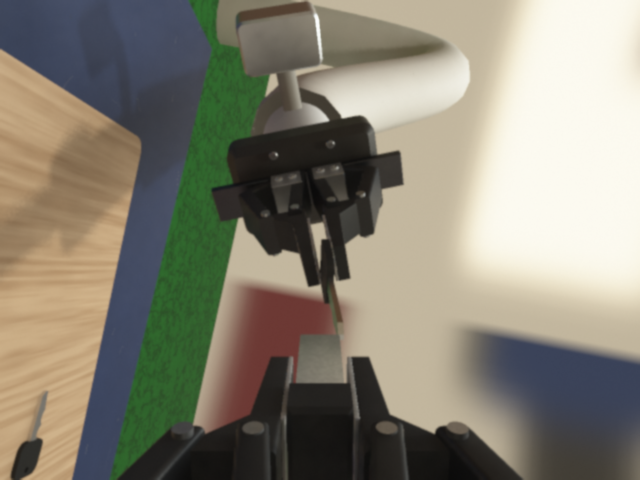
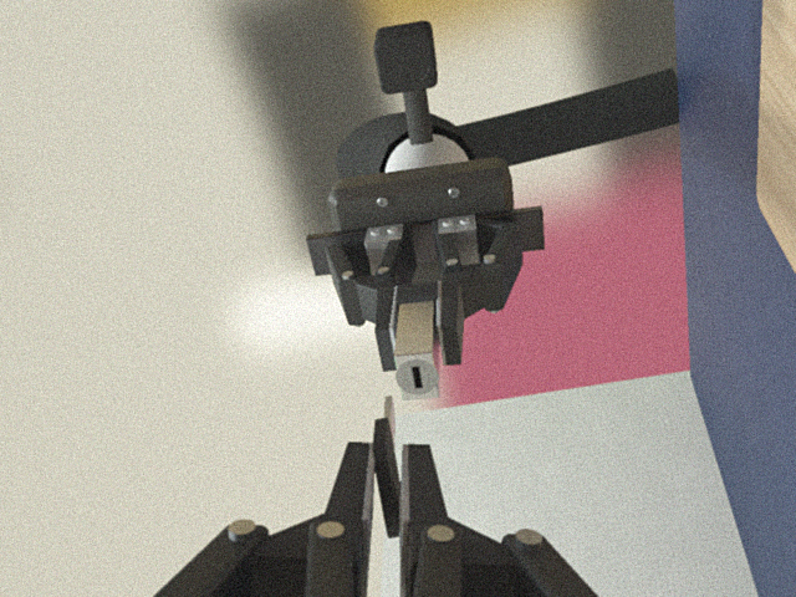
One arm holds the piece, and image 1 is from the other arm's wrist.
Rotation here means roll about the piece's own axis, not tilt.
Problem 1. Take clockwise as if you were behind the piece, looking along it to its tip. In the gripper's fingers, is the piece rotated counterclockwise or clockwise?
counterclockwise
